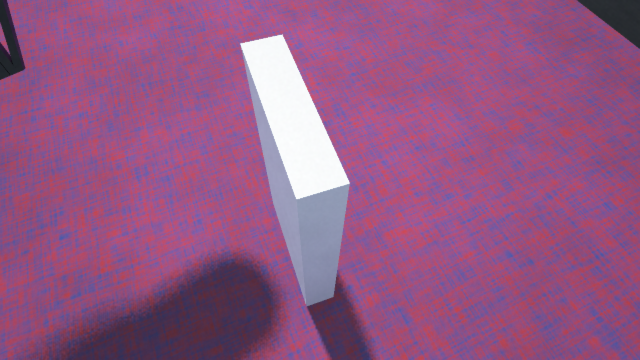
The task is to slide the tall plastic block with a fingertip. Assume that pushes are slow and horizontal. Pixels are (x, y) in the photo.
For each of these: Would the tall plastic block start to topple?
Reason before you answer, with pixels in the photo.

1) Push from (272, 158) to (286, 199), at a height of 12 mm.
Center of mass: (296, 197)
The push is 12 mm up, and the edge of the base is 33 mm past the center of mass.
Tipping takes table friction over about 2.8, and most tables have less.
Answer: No
